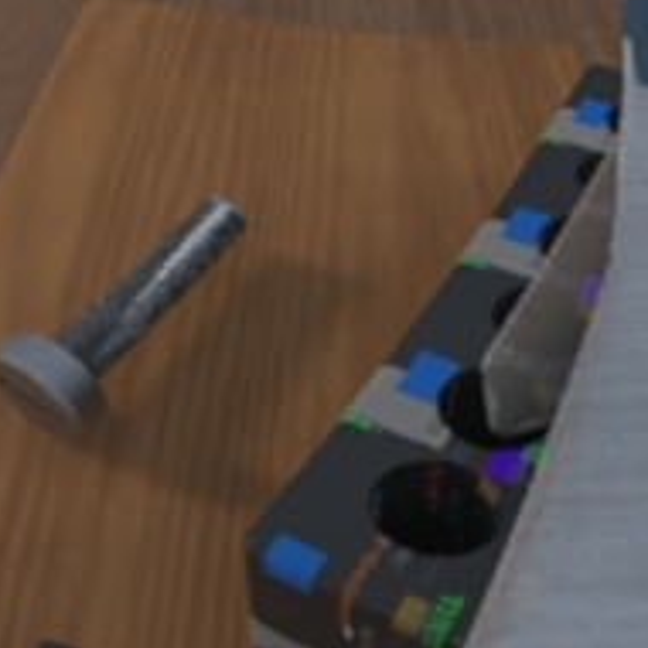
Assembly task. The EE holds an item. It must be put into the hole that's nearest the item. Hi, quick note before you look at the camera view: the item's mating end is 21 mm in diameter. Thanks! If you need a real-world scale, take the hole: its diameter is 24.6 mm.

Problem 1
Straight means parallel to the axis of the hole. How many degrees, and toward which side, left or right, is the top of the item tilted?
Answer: 13 degrees, right
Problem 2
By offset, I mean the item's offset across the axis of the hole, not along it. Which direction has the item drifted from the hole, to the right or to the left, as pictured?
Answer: It has drifted to the right.
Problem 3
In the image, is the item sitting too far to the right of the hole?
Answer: Yes
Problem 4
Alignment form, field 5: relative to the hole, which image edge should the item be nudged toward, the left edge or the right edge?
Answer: Left edge
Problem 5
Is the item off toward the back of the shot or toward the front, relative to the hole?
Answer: Toward the front
